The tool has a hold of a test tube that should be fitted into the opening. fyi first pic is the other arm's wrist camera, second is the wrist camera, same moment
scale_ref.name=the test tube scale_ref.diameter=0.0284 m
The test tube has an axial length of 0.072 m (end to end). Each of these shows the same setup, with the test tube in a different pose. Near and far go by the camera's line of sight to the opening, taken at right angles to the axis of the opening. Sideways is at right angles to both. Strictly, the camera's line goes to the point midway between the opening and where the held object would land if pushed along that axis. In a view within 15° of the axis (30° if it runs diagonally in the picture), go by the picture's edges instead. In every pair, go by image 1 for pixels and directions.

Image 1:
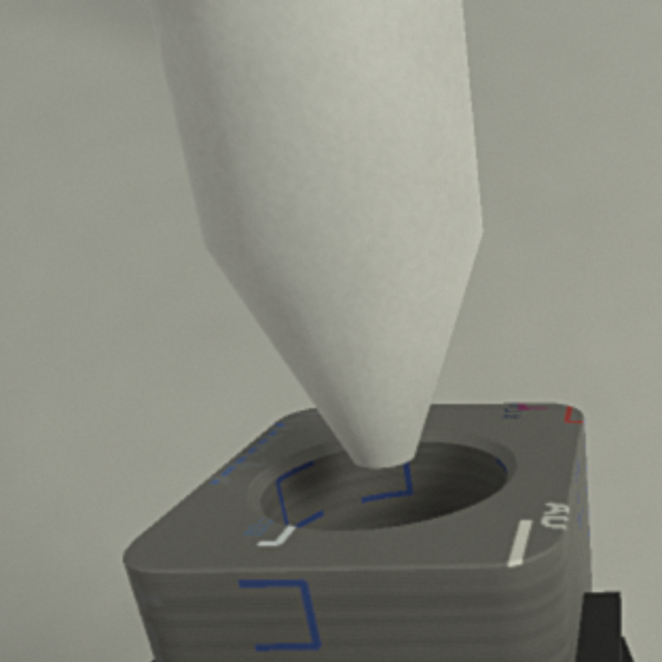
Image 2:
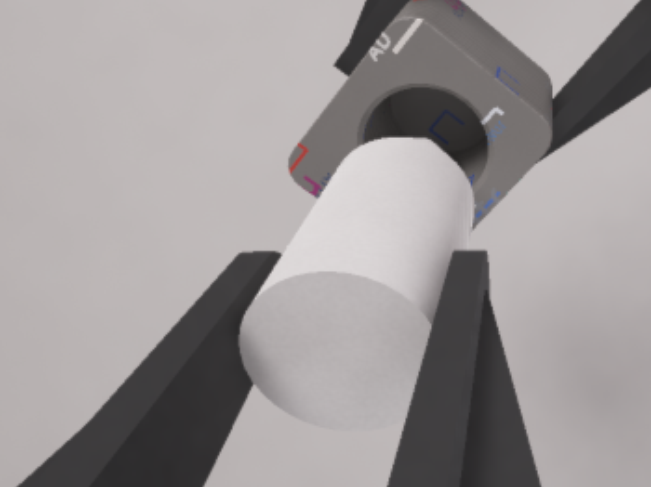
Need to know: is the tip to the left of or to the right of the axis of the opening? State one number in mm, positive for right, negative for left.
0.0
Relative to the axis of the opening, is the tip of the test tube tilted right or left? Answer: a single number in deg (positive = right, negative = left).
0
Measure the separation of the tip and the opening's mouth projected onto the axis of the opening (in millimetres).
2.1 mm

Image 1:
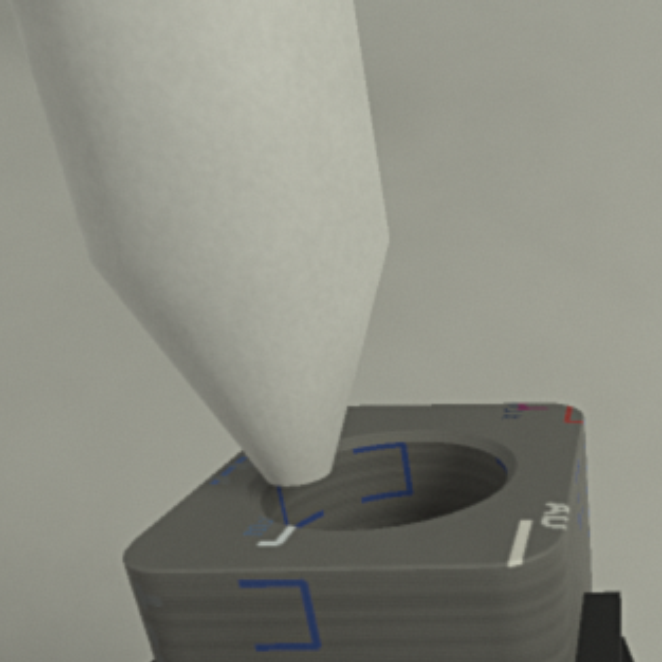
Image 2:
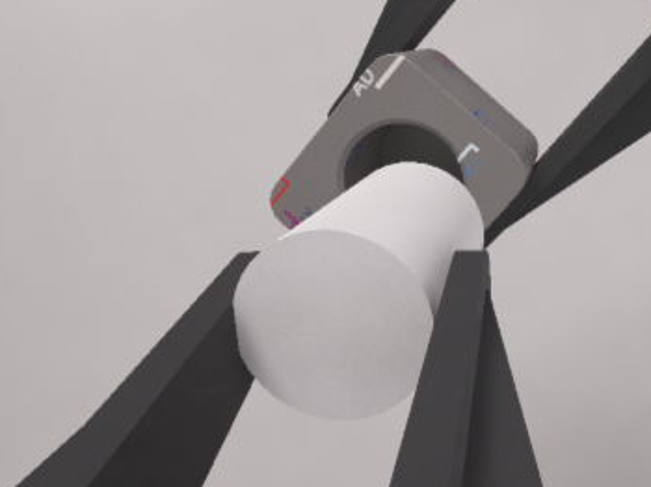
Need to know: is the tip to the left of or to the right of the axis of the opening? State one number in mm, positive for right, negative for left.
-9.7
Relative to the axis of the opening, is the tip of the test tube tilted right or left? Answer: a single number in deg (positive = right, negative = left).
1
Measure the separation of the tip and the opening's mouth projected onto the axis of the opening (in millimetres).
1.5 mm

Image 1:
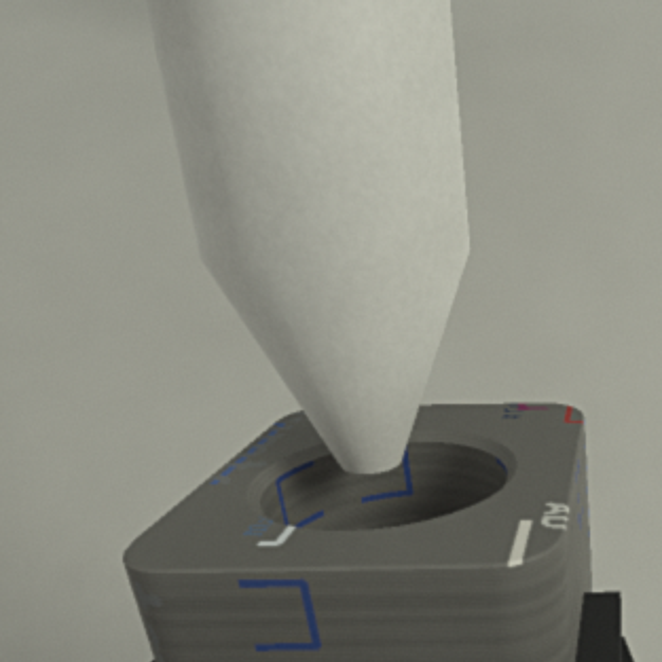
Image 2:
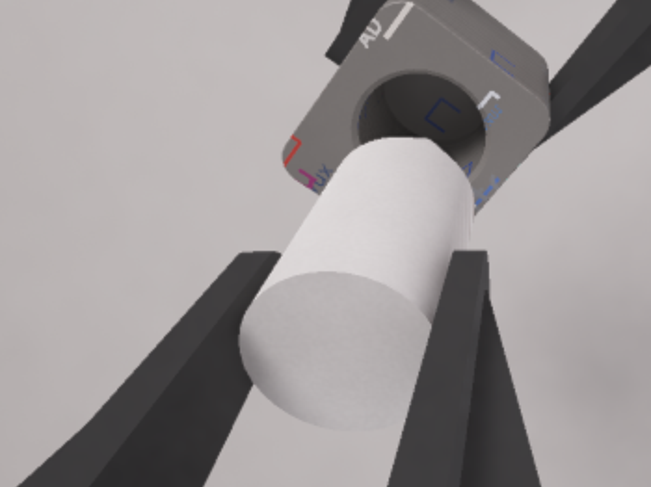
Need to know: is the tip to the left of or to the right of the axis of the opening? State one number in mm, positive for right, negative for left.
-1.6
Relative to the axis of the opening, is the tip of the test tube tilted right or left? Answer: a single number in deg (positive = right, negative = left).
-1
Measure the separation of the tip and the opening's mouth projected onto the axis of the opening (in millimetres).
0.2 mm

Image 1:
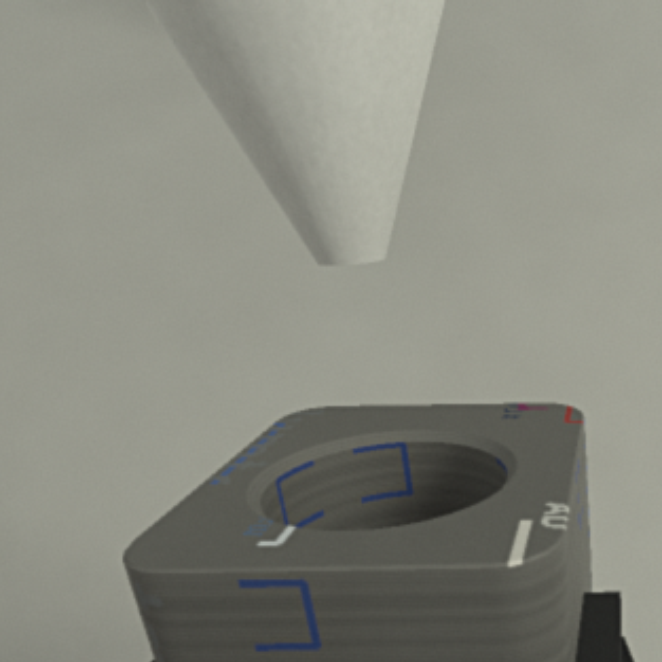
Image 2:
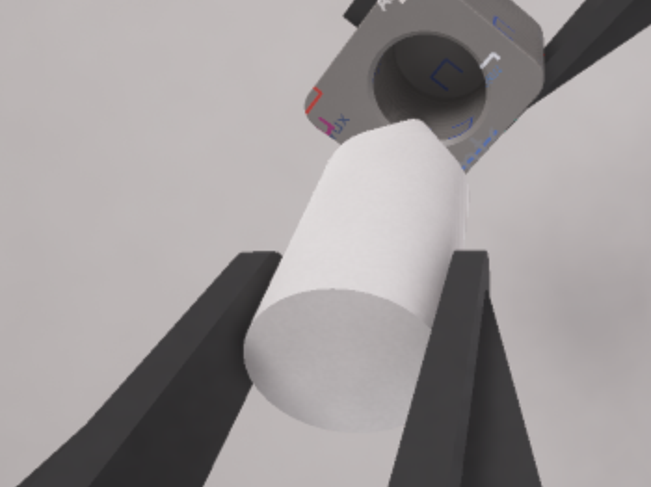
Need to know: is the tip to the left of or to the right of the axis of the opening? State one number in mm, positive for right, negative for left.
-0.1
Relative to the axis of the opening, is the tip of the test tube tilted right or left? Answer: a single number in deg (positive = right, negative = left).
2
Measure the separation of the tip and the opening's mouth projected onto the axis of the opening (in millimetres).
25.0 mm

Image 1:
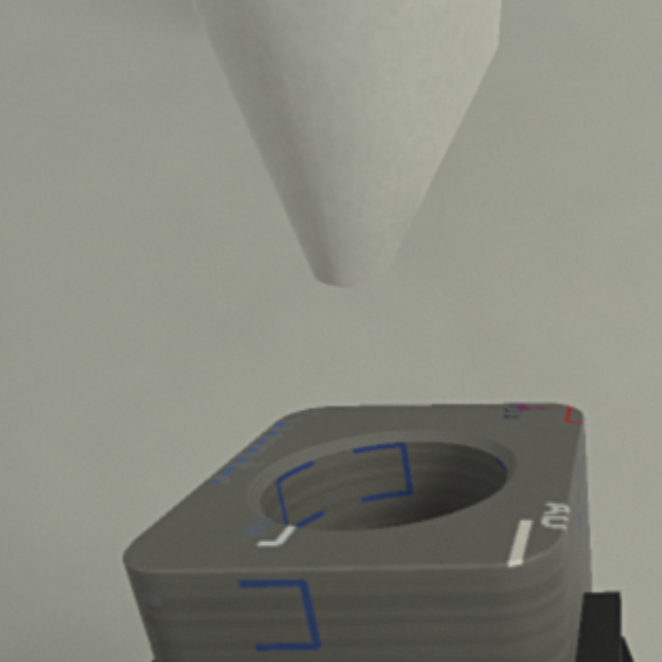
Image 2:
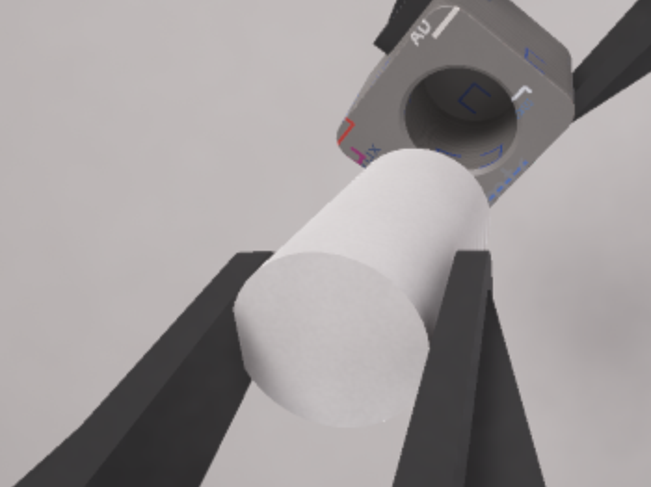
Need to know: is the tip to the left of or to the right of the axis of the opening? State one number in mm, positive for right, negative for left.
-0.9
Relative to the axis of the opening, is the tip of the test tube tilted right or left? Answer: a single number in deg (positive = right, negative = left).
-9
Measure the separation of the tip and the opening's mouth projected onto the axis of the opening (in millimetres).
22.9 mm

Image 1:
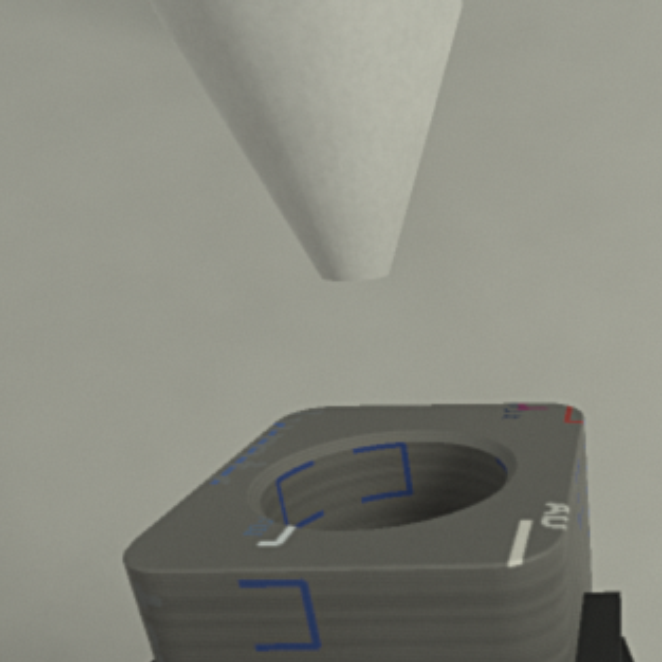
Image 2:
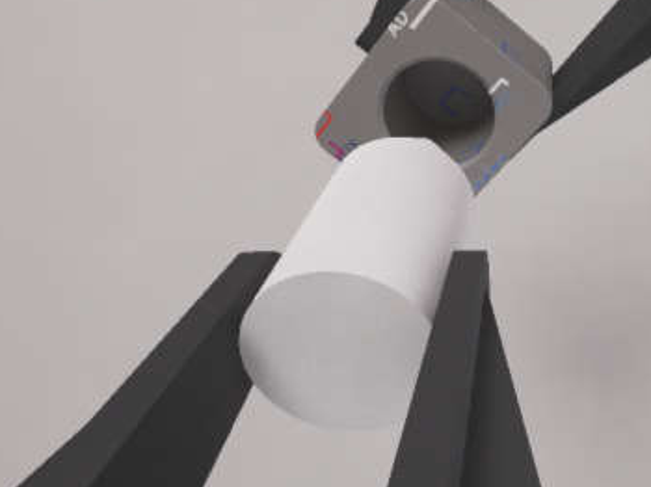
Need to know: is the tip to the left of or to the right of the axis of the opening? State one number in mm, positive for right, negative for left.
0.0
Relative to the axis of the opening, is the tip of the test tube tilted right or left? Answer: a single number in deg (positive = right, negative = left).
0
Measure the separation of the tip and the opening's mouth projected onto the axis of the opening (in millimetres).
23.5 mm
